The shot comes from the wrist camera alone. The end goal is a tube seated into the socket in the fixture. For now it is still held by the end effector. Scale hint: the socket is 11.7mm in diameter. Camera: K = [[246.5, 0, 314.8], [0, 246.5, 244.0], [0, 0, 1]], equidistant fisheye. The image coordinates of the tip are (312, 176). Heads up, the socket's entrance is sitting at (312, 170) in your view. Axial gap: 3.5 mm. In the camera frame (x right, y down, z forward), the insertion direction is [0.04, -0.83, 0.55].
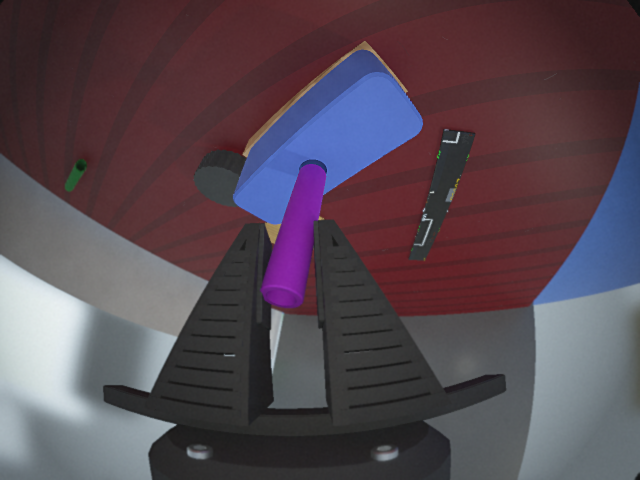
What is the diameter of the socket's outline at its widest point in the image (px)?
28 px
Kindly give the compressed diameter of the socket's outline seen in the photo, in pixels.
21 px
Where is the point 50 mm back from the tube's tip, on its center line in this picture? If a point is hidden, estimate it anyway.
(285, 279)
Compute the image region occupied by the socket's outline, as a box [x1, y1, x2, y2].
[299, 159, 326, 180]
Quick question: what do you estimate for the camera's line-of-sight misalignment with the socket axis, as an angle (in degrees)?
39°
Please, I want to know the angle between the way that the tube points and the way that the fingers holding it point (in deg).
18°
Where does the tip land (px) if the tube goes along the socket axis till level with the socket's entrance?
(312, 170)
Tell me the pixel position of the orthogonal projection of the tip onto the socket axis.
(312, 175)
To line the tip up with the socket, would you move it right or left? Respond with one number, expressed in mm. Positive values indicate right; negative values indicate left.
+0.1
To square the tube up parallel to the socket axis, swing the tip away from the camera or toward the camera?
Toward
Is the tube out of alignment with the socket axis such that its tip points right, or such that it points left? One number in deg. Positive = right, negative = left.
+6
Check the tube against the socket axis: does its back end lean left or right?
Left
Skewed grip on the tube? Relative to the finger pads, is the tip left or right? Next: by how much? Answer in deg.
Right, 11°
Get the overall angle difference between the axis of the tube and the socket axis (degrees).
10°
